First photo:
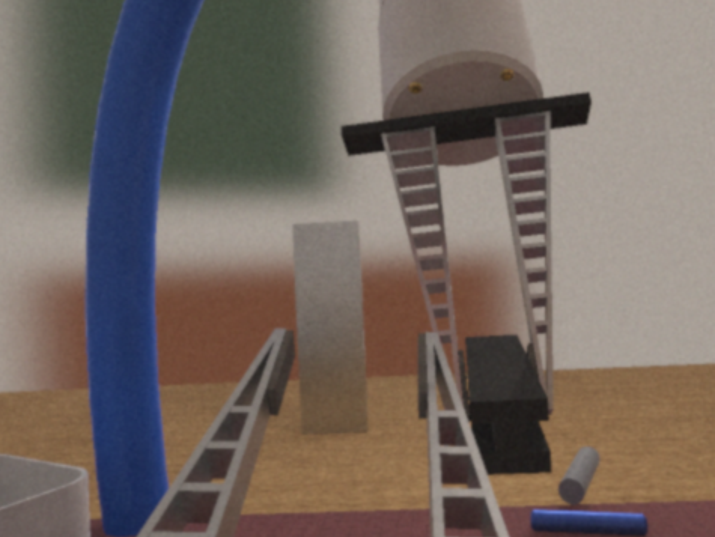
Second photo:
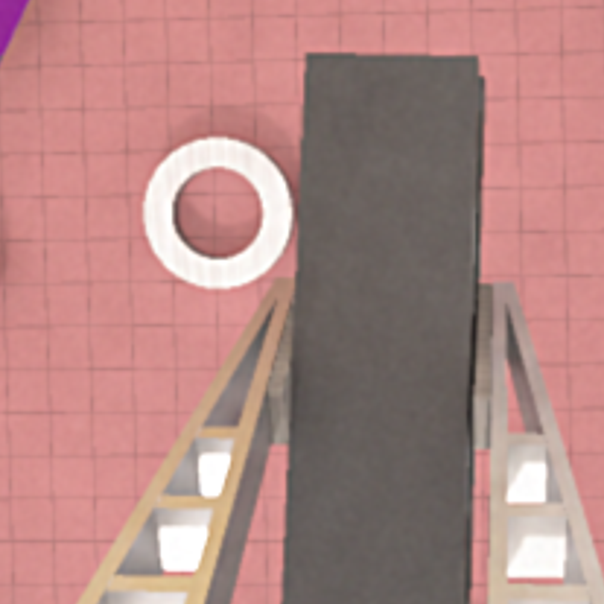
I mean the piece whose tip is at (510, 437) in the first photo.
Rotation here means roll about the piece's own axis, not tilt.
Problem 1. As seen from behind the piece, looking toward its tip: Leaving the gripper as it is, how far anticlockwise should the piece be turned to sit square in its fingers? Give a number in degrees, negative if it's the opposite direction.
-3

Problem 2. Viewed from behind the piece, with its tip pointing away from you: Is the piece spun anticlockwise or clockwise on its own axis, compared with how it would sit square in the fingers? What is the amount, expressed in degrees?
anticlockwise, 3°

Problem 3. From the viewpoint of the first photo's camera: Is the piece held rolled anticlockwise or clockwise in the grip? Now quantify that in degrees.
clockwise, 3°
